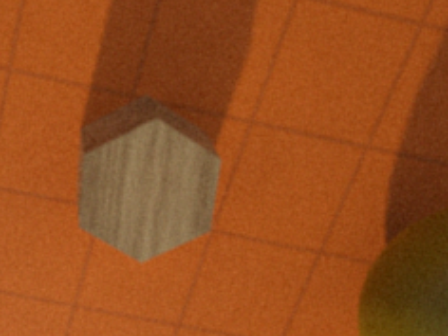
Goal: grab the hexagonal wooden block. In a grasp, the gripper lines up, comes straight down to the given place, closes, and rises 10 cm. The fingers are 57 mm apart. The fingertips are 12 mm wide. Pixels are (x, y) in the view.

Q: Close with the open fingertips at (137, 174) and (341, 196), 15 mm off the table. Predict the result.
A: A finger hits the hexagonal wooden block on the way in.
